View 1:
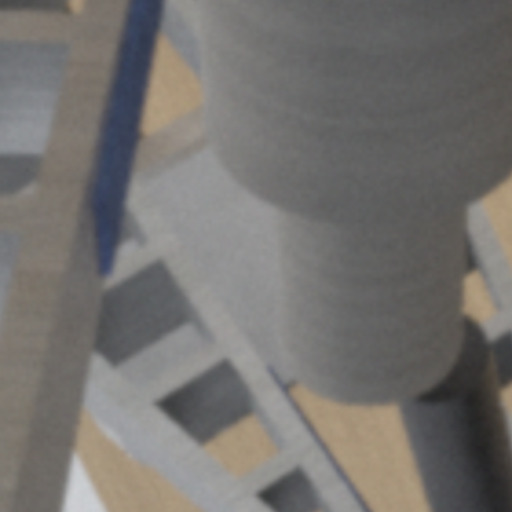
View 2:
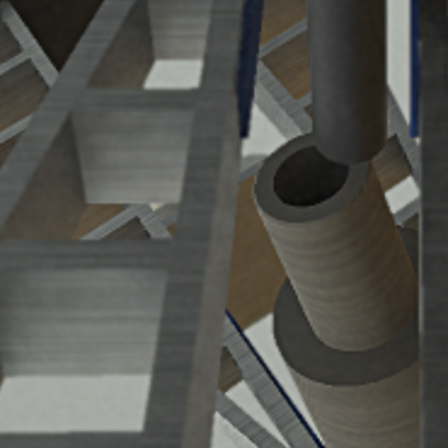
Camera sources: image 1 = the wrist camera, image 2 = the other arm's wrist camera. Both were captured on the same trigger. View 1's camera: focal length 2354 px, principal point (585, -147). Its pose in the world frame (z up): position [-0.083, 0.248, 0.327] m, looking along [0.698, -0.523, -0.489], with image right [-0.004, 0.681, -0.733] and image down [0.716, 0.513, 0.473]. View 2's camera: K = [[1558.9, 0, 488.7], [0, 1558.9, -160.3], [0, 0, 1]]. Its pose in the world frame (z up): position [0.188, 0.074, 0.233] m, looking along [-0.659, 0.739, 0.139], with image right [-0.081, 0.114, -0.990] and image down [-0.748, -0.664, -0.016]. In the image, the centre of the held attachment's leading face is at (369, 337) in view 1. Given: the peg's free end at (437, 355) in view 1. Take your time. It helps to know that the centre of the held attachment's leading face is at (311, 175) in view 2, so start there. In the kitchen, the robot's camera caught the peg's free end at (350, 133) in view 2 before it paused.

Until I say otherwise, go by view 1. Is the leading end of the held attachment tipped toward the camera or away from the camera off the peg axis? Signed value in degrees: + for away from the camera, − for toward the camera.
-10
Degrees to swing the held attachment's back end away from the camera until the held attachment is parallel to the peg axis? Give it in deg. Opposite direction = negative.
-10
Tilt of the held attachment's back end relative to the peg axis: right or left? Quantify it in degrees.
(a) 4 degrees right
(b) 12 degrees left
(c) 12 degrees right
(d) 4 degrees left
c
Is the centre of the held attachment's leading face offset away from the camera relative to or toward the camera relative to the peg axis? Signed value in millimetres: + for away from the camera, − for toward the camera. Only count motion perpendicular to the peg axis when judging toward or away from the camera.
-0.6
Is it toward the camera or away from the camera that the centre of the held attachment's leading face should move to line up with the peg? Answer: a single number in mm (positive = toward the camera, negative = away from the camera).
-0.6
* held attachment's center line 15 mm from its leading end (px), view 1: (371, 182)
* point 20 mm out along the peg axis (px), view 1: (397, 205)
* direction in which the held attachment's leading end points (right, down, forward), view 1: [-0.06, 0.80, 0.60]
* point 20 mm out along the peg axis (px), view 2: (354, 244)
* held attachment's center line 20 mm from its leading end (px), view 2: (359, 291)
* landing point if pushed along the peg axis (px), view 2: (309, 139)
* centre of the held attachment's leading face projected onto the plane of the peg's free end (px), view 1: (383, 380)
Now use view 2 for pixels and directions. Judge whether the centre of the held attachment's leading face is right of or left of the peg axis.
left
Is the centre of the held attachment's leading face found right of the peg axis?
no
